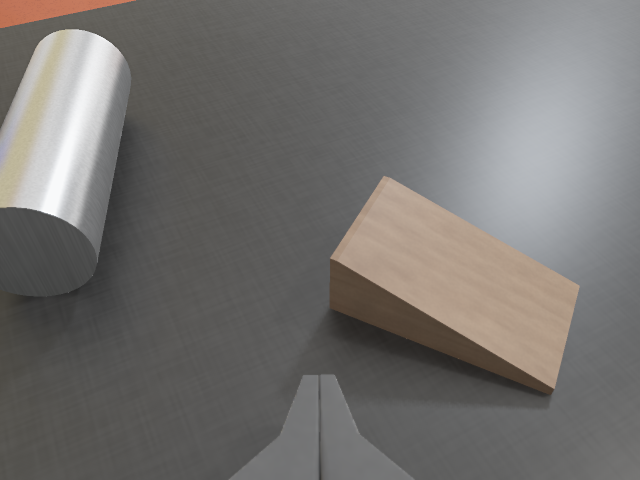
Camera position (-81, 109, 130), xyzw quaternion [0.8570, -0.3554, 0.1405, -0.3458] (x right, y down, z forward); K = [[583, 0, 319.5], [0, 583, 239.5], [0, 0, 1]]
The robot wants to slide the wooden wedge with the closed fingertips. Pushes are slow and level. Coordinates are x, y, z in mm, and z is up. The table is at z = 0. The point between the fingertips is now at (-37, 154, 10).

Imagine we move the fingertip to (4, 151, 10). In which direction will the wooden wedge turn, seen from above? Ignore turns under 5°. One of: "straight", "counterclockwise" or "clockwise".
counterclockwise
